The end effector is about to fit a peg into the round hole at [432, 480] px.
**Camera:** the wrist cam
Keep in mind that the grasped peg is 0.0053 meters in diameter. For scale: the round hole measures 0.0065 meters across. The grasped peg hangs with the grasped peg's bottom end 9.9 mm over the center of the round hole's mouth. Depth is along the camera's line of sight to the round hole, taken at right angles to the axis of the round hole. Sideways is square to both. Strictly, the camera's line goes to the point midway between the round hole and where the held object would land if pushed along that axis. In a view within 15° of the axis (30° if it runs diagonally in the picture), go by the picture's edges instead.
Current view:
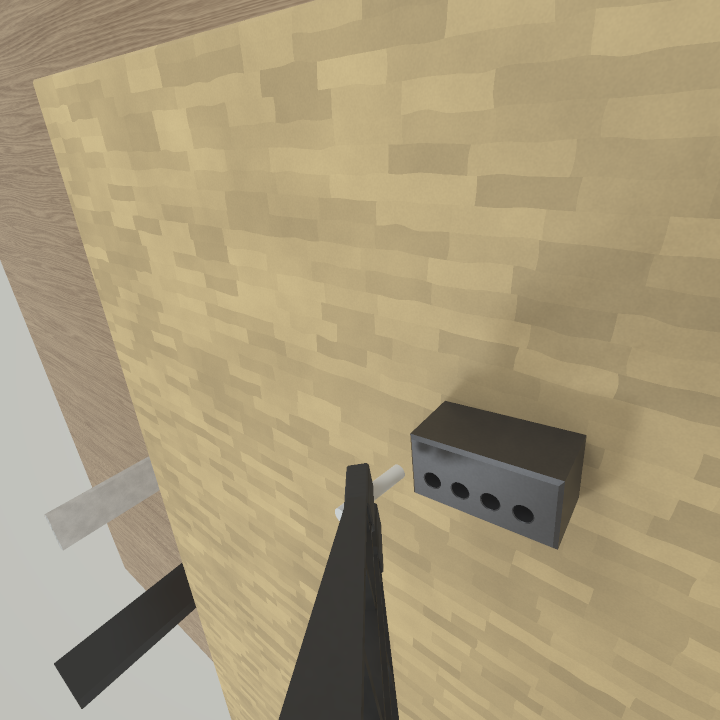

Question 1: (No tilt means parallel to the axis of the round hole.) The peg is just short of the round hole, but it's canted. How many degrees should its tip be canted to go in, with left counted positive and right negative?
+7°
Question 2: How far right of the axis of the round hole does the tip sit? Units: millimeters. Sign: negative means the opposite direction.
-10.8
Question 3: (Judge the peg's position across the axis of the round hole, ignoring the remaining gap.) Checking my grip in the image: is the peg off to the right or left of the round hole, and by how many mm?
Left, 10.8 mm
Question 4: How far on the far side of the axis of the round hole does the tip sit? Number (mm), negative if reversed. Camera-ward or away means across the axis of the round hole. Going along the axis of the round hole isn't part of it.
-2.5
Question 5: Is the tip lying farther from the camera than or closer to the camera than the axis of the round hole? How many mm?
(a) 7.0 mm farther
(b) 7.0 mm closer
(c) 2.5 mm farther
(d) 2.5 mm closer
d
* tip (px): (399, 471)
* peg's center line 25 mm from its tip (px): (348, 509)
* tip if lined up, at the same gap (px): (418, 496)
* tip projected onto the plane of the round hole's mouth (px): (413, 456)
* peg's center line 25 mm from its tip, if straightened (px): (356, 515)
